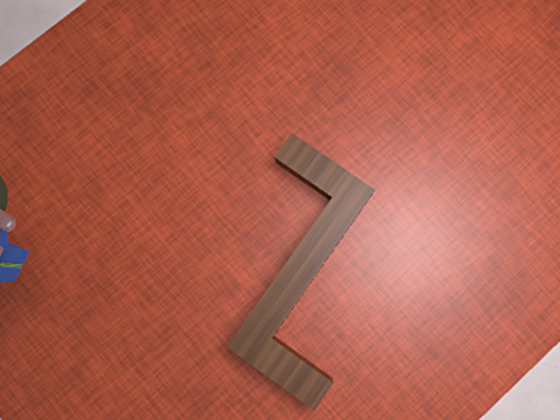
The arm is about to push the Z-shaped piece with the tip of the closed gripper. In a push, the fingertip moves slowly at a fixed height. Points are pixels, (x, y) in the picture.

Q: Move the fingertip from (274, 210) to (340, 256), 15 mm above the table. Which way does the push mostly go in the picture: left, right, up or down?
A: right

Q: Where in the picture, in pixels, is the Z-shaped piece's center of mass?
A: (303, 266)

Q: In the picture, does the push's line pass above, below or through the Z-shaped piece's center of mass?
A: Above it

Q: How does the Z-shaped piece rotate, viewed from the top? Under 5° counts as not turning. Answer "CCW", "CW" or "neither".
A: CW
